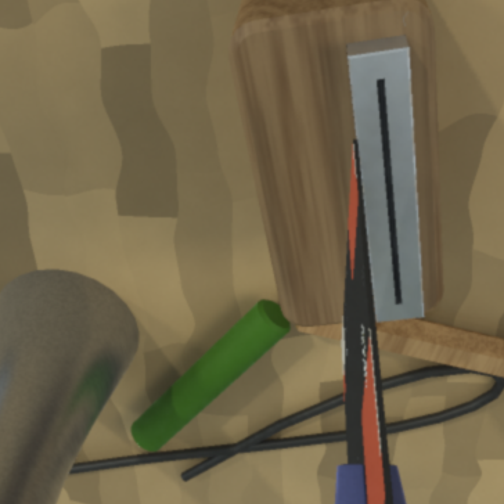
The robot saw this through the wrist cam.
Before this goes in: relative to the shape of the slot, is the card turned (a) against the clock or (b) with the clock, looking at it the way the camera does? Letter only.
b

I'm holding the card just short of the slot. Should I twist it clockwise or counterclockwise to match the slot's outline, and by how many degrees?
Counterclockwise, 9 degrees.

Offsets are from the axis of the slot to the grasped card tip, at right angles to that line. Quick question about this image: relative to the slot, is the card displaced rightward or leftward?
It's displaced leftward.

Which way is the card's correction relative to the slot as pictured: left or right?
Right

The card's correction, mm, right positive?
10.1 mm

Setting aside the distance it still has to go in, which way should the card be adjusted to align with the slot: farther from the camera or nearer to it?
Nearer

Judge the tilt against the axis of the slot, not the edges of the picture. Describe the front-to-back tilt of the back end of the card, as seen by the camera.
Leaning away from the camera
